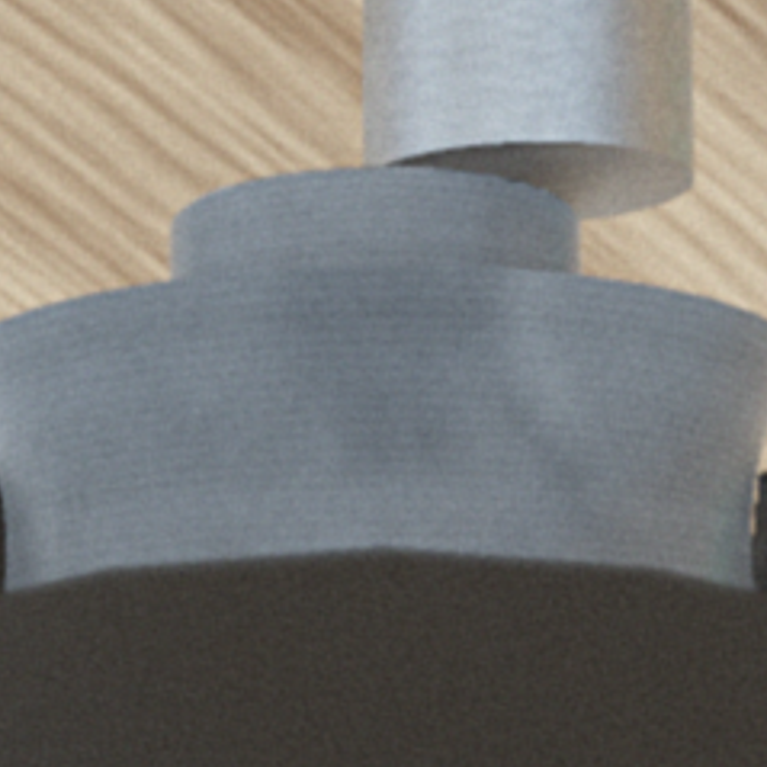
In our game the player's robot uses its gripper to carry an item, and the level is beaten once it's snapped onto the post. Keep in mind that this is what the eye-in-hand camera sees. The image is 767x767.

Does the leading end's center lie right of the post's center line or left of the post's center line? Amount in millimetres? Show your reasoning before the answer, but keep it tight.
Leading end at [375, 227], post at [528, 185]
Gap along the axis ≈ 1.6 mm
Pushed straight on, it lands at [374, 201]
Its miss has a component of 153.2 px left
Scale that way ≈ 16.14 px/mm
Offset = 153.2 / 16.14 = 9.5 mm
Final answer: left, 9.5 mm
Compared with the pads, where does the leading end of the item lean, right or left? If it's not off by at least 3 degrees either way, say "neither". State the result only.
neither
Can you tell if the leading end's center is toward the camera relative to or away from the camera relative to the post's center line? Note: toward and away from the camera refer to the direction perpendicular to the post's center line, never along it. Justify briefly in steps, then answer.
Leading end at [375, 227], post at [528, 185]
Gap along the axis ≈ 1.6 mm
Pushed straight on, it lands at [374, 201]
Its miss has a component of 14.1 px away from the camera
Scale that way ≈ 3.99 px/mm
Offset = 14.1 / 3.99 = 3.5 mm
Final answer: away
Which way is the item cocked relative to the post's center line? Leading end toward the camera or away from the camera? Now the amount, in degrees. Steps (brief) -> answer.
If it were straight, the item would be seen about 77° from end-on
It's seen about 74° from end-on
Its back end leans 77 - 74 = 3° toward the camera, so its leading end points away from the camera
Final answer: away, 3 degrees
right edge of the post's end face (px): [694, 183]
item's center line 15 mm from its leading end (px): [378, 462]
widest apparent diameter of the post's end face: 331 px
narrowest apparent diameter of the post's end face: 83 px
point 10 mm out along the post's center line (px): [529, 347]
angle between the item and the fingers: 52 degrees
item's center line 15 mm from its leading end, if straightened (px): [375, 464]
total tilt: 3 degrees
